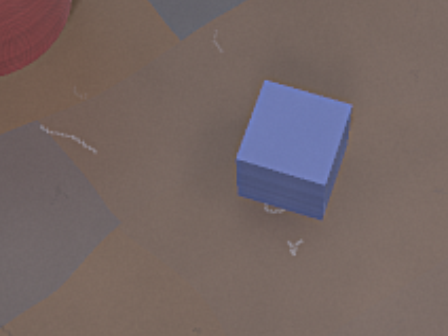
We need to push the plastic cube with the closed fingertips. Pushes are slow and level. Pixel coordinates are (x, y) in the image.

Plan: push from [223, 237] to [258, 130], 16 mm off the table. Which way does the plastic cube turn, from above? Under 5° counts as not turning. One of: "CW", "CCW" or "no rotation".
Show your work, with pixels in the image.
In the image, it goes mostly up.
The center of mass is at [293, 151]. Projected to the push's height, it's at [294, 145].
The push's line passes left of the center of mass.
Pushing up, left of the center of mass, turns it clockwise.
Answer: CW
